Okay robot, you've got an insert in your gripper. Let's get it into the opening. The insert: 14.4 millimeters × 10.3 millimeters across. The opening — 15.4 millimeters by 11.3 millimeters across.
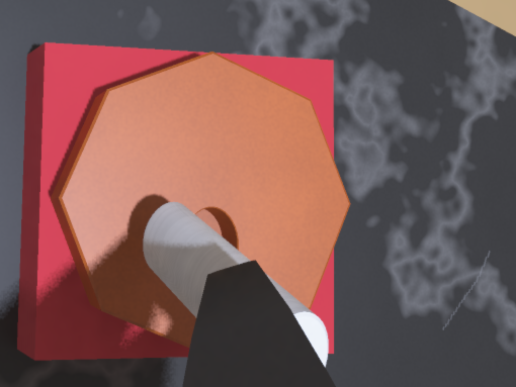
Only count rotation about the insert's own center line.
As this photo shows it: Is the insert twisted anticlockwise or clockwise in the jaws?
Clockwise
